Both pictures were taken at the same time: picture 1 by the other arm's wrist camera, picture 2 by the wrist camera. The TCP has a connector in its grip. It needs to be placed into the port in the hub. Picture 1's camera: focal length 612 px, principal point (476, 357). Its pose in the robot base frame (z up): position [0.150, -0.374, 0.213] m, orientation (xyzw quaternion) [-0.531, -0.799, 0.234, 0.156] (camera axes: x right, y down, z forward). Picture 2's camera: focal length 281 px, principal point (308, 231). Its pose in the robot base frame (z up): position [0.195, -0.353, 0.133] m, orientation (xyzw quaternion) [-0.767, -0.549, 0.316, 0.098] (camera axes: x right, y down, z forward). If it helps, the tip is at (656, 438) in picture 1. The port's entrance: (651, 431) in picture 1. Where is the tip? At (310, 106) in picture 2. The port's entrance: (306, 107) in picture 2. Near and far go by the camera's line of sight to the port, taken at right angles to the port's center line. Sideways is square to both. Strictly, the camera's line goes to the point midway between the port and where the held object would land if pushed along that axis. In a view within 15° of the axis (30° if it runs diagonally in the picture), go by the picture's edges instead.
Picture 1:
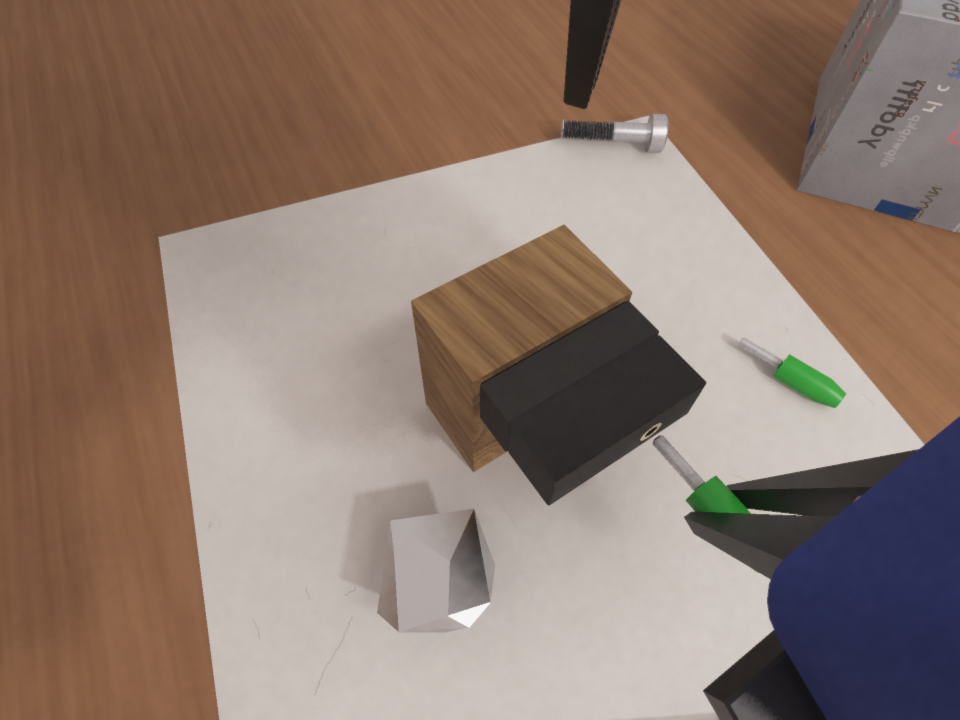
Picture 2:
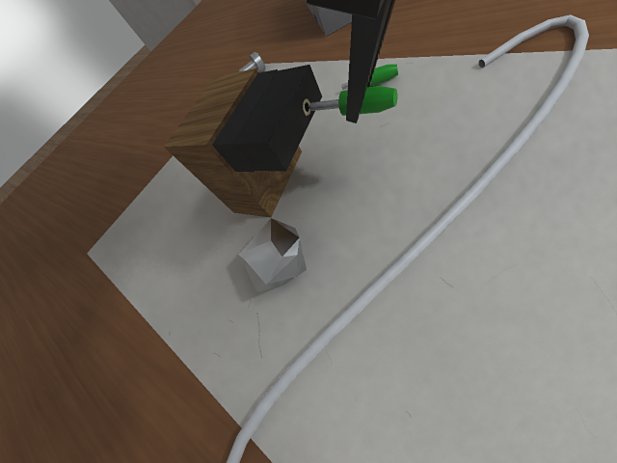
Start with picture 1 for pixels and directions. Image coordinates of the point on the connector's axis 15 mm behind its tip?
(693, 479)

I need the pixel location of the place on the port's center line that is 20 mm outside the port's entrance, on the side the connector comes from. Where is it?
(700, 486)

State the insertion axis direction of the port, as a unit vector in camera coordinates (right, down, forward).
[-0.55, -0.70, 0.45]

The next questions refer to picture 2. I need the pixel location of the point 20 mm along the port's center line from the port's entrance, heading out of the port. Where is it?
(342, 103)

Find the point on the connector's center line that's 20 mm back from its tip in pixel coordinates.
(347, 102)

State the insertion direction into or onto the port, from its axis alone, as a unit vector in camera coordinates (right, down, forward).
[-0.86, -0.12, 0.50]

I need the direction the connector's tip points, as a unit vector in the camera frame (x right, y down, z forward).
[-0.86, -0.12, 0.50]

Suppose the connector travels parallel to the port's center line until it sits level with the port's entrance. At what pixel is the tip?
(306, 107)

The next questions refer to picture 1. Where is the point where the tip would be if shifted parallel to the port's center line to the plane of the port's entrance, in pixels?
(650, 431)

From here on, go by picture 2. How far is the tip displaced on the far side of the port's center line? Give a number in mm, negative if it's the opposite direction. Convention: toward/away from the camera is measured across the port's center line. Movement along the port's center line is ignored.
0

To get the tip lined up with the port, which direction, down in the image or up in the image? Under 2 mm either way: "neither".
neither

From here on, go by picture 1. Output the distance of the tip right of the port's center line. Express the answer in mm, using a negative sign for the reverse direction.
0
